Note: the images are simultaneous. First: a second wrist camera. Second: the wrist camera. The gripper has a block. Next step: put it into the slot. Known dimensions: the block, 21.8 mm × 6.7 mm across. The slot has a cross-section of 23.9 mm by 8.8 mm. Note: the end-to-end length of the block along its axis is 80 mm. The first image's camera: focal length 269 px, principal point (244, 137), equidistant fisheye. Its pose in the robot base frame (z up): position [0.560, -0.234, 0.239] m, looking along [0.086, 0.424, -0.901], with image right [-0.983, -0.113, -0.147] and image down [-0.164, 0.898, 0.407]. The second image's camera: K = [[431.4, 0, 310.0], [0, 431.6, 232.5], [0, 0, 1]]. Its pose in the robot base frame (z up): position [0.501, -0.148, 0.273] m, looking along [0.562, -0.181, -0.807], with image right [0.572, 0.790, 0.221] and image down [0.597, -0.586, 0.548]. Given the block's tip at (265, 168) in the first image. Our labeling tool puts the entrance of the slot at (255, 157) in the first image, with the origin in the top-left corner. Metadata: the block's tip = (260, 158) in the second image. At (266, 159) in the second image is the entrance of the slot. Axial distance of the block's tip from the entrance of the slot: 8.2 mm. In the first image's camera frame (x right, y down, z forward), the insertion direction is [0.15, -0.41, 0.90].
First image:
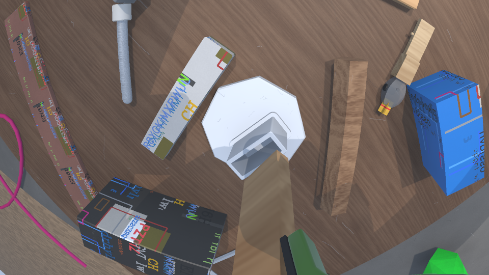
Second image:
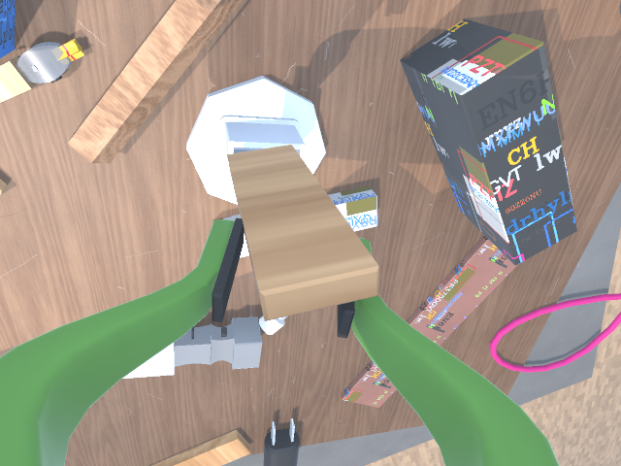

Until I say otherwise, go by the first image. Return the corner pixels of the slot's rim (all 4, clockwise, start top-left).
(230, 163), (270, 136), (281, 151), (242, 176)
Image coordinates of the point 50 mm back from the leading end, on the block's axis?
(262, 265)
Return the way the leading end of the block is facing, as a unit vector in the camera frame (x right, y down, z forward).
[0.08, -0.49, 0.87]
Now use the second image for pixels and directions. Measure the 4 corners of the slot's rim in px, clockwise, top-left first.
(233, 147), (300, 149), (297, 171), (232, 170)
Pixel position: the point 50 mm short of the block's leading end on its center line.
(289, 222)
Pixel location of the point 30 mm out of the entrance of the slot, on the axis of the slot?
(280, 200)
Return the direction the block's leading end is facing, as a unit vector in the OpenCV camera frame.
[-0.24, -0.45, 0.86]
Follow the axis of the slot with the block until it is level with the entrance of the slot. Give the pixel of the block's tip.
(257, 148)
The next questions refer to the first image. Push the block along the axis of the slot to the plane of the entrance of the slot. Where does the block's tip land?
(267, 159)
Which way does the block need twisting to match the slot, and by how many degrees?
Clockwise, 11°
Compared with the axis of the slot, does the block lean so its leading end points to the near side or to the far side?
near side
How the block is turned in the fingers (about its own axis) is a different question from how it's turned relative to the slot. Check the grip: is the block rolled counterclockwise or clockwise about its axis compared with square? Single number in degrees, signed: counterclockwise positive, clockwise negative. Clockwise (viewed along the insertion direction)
14
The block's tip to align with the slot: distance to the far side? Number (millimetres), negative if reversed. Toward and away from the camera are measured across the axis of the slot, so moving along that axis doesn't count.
-0.1
